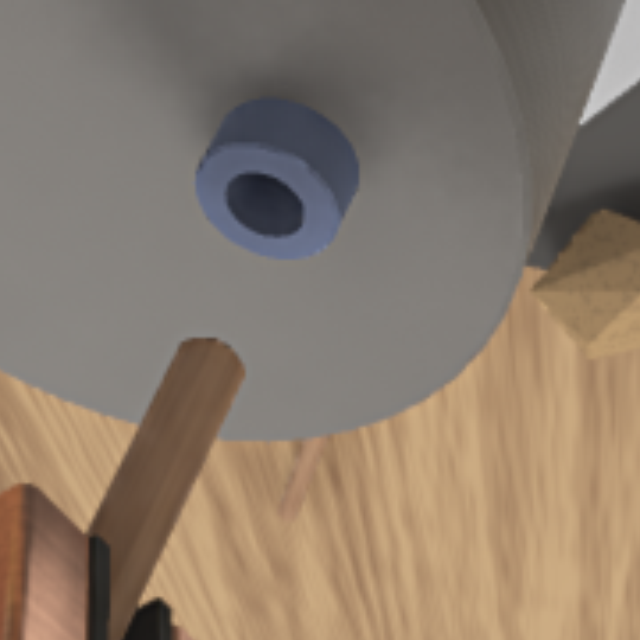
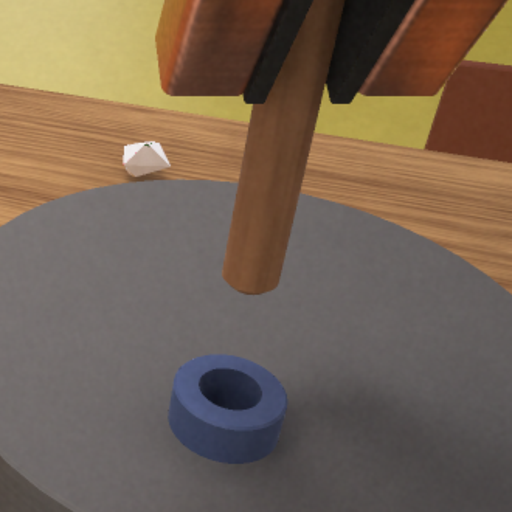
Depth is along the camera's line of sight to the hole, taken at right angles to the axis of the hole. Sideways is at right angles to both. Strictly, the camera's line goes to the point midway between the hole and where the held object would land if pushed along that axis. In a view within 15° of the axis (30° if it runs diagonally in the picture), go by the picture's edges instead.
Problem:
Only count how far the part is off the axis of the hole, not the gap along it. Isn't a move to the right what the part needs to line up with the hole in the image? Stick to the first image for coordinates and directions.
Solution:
No
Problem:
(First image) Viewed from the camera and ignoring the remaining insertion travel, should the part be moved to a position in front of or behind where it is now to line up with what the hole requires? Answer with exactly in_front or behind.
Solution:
behind
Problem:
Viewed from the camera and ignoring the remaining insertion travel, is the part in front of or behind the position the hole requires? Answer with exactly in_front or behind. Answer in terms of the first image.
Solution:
in_front
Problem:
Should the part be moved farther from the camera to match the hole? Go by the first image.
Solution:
Yes
